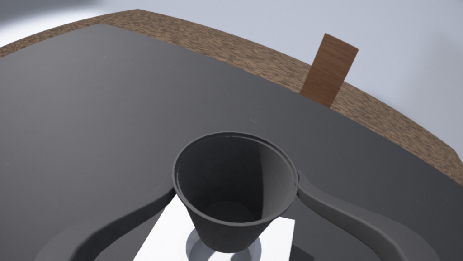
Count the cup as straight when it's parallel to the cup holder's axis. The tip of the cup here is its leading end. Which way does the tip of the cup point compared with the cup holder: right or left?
Left

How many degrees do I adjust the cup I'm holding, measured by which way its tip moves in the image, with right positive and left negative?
2.7°

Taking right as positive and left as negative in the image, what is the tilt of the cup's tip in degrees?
-2.7°

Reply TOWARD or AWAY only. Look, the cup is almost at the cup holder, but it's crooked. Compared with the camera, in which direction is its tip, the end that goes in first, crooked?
AWAY

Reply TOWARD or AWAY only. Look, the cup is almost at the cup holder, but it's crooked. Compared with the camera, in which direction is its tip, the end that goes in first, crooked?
AWAY

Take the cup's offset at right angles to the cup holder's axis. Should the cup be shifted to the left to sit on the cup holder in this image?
Yes

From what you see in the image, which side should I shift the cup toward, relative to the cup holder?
The left

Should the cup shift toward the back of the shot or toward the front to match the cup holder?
Toward the front
